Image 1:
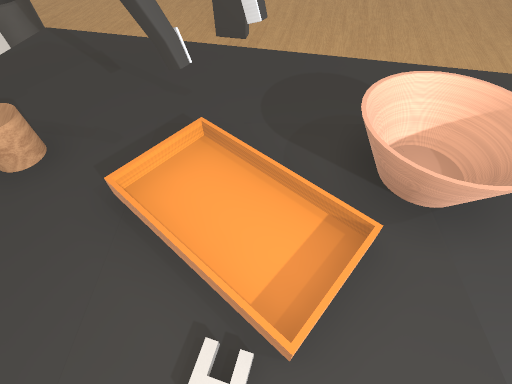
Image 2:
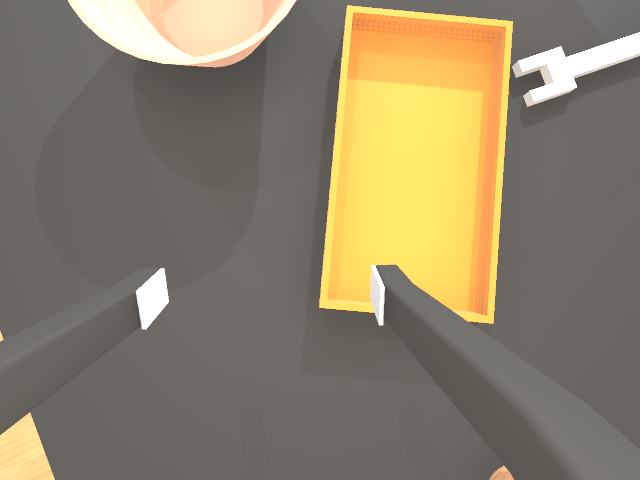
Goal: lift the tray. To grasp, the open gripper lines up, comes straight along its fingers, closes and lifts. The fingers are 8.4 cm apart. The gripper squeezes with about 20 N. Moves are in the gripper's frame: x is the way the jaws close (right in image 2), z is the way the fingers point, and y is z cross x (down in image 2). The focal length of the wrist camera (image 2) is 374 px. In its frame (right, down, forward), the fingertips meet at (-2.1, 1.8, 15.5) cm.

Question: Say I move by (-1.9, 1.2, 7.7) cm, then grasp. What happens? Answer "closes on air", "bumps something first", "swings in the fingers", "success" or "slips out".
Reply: bumps something first
